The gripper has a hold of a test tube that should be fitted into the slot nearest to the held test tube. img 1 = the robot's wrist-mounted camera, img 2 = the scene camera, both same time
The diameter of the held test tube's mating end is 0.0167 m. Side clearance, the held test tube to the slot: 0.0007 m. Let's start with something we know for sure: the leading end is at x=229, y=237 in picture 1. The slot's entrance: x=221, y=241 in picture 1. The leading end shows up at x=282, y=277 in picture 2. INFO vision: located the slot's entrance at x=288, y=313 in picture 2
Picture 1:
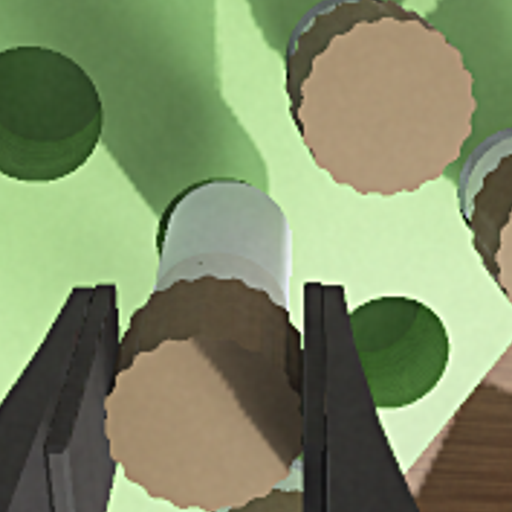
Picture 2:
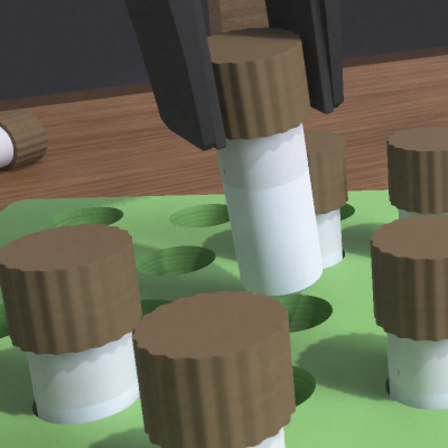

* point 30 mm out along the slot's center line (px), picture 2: x=277, y=175
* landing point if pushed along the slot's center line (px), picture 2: x=285, y=307
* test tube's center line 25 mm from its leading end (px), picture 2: x=264, y=169
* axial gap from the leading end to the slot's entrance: 7 mm
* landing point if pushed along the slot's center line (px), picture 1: x=226, y=222

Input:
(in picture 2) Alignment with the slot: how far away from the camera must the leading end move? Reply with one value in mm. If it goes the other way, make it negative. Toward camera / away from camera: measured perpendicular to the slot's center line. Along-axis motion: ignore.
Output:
-3
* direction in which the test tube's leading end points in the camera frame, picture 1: [-0.02, -0.48, 0.88]
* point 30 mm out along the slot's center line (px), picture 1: x=236, y=318

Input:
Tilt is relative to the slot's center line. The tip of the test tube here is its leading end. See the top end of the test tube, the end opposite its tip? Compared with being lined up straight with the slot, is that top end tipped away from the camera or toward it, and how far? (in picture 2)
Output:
Toward the camera, 7 degrees.

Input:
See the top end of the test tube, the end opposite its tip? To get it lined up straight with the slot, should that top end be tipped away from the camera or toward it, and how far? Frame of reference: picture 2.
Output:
Away from the camera, 7 degrees.

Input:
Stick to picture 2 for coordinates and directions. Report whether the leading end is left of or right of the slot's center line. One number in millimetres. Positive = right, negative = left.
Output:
-1

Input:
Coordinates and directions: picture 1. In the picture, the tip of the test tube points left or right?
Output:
right

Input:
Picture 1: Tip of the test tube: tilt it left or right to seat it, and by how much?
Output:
Left by 8°

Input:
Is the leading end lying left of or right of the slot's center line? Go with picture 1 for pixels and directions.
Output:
right
